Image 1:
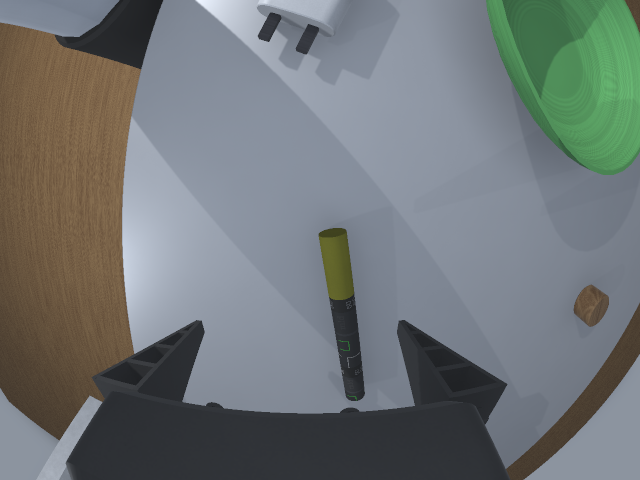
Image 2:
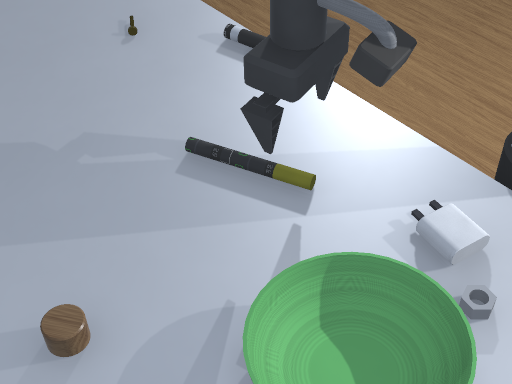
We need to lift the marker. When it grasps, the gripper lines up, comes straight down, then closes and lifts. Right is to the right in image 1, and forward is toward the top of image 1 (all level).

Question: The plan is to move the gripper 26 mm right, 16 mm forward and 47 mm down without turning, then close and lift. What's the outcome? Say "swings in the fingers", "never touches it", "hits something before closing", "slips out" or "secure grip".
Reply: secure grip

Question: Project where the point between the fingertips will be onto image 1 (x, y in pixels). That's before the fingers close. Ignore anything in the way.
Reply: [346, 257]

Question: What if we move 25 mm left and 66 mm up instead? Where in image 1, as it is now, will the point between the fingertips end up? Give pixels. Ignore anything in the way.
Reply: [204, 452]

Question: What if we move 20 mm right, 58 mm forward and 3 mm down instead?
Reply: [344, 204]
